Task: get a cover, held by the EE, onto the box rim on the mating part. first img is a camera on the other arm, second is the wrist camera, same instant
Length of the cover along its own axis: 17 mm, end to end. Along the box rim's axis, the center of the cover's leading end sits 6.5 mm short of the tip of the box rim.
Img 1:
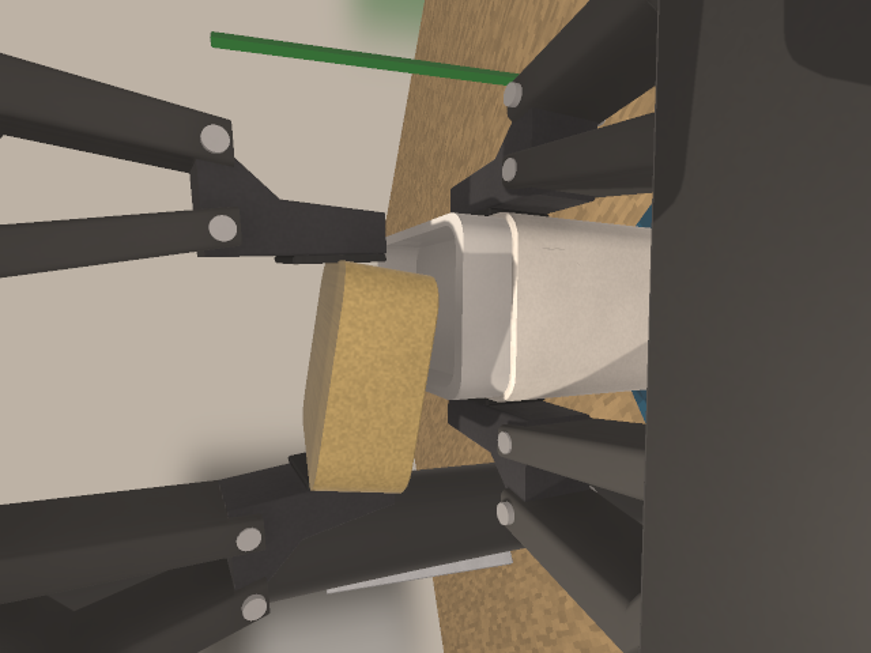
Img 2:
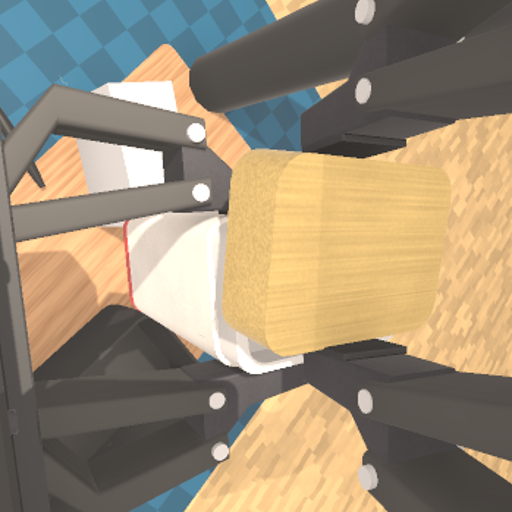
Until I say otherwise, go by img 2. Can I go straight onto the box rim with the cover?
No. Tilt the cover's back end 6° toward the top of the picture and 9° to the near side, pivoting on its leading end. Twist it 5° counterclockwise, as seen from its back end. Move the cover 12 mm toward the bottom of the picture and 8 mm to the far side. Then guide it straight on.
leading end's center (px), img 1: (392, 364)
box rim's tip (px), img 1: (411, 306)
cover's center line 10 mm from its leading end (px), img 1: (351, 359)
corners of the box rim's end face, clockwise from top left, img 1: (377, 239), (463, 207), (461, 405), (377, 372)
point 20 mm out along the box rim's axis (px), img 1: (333, 305)
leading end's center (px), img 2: (321, 241)
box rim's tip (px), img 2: (323, 288)
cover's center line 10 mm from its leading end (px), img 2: (347, 248)
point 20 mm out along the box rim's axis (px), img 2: (368, 298)
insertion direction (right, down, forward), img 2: [-0.53, -0.10, 0.84]
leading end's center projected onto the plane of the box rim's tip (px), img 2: (307, 240)
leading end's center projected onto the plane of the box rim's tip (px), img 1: (417, 363)
